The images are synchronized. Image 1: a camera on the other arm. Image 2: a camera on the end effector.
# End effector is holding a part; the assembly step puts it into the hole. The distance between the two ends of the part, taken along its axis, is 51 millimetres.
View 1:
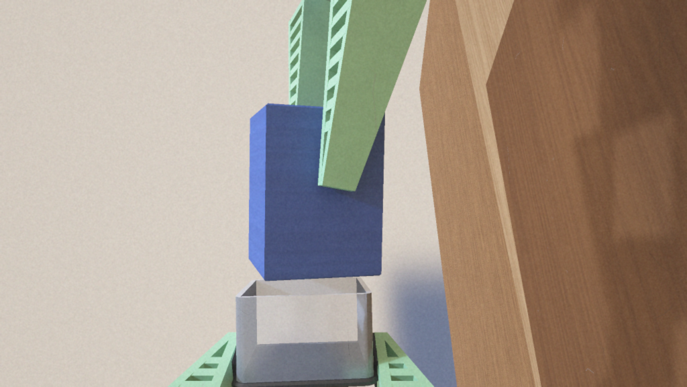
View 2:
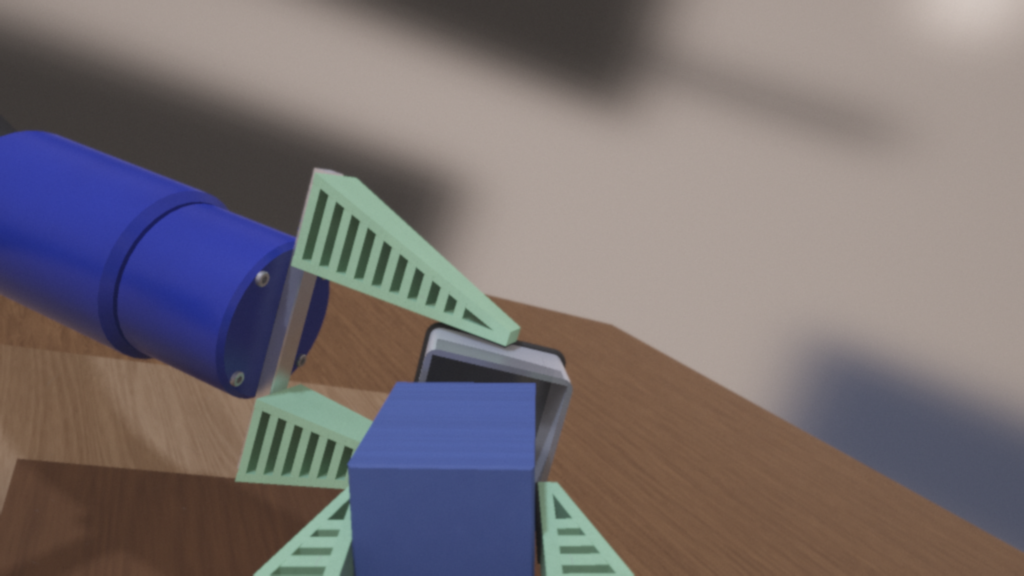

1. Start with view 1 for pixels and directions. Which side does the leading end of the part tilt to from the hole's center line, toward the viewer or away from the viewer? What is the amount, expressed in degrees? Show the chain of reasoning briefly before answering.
Leading end at (310, 267)
50 mm back along its center line: (312, 118)
If it were straight, that would be at (307, 120)
The difference has a component of 2.6 px toward the viewer
At about 0.6 px/mm, that's 2.6 / 0.6 = 4.3 mm
Its rear end leans asin(4.3 / 50) = 5° that way, so its leading end points away from the viewer
Final answer: Away, 5°
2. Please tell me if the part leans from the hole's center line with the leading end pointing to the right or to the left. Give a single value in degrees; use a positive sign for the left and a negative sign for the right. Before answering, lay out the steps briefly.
Leading end at (310, 267)
50 mm back along its center line: (312, 118)
If it were straight, that would be at (307, 120)
The difference has a component of 5.0 px to the right
At about 2.97 px/mm, that's 5.0 / 2.97 = 1.7 mm
Its rear end leans asin(1.7 / 50) = 2° that way, so its leading end points to the left
Final answer: +2
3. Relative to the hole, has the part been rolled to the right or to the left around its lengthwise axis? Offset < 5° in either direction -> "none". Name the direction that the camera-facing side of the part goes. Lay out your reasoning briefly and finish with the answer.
Across its leading end, its midline runs from (257, 269) to (359, 265)
Matched to the hole, that would run from (256, 266) to (362, 267)
So it's rolled about 15° to the right
Final answer: Right
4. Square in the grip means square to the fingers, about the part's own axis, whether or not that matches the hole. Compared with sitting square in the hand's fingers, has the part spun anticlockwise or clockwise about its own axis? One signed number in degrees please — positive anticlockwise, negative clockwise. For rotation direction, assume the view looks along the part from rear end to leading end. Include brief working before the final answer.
Across its leading end, its midline runs from (257, 269) to (359, 265)
Square in the fingers, that would run from (257, 269) to (359, 265)
So it's rolled about 0°
Final answer: 0
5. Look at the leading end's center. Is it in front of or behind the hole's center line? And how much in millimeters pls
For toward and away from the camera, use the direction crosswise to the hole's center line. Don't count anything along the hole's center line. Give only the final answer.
In front, 4.2 mm
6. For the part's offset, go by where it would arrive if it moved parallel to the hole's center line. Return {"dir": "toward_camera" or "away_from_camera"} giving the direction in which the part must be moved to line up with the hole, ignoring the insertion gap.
{"dir": "away_from_camera"}
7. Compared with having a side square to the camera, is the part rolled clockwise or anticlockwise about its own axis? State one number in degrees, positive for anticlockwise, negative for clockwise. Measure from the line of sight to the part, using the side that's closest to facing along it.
+14
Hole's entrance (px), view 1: (305, 285)
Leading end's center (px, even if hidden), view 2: (467, 446)
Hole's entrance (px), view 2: (483, 434)
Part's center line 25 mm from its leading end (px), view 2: (457, 490)
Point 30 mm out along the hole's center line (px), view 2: (485, 482)
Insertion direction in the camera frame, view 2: [-0.05, -0.19, 0.98]
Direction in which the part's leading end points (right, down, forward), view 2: [0.04, -0.20, 0.98]
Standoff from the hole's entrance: 6.7 mm
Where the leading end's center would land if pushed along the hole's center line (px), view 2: (467, 437)
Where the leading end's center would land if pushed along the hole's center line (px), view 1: (310, 287)
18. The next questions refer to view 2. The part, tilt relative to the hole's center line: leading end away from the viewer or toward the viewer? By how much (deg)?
Toward, 1°
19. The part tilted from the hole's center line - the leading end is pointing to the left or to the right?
Right
